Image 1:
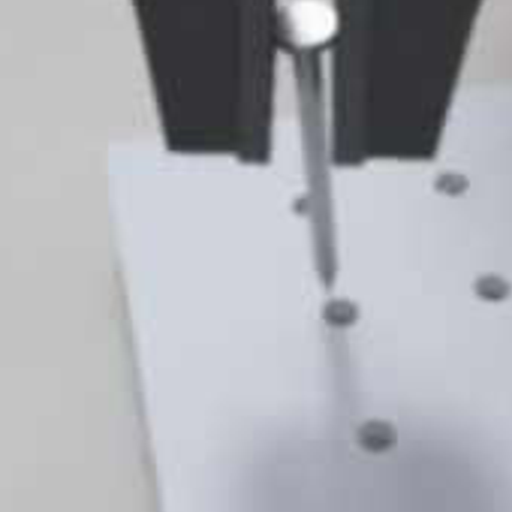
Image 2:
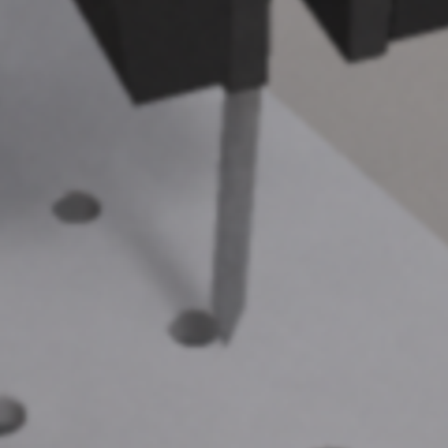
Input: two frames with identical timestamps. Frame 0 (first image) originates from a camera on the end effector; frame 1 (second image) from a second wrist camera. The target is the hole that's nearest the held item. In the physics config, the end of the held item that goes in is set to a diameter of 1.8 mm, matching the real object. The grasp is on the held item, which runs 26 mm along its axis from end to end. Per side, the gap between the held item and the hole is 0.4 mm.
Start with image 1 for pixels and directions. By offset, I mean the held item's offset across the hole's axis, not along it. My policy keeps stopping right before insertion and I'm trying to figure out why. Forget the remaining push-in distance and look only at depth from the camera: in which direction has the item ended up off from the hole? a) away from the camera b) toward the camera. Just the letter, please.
a
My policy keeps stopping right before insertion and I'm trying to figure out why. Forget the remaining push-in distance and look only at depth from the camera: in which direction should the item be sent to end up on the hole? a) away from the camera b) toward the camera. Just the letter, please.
b
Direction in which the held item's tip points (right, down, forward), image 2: [-0.06, 0.81, 0.58]
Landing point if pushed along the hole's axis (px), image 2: (225, 347)
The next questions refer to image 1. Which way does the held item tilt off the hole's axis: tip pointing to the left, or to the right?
Right
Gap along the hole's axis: 0 mm
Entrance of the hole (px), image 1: (341, 311)
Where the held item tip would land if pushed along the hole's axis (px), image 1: (328, 292)
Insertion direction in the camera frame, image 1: [0.02, 0.69, 0.73]
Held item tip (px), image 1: (328, 291)
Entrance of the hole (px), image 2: (194, 327)
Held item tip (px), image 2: (225, 345)
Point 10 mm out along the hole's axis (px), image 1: (340, 215)
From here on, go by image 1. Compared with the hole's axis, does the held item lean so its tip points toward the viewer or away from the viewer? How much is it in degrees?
Away, 4 degrees
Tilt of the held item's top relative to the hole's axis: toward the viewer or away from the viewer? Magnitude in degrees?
Toward, 4 degrees
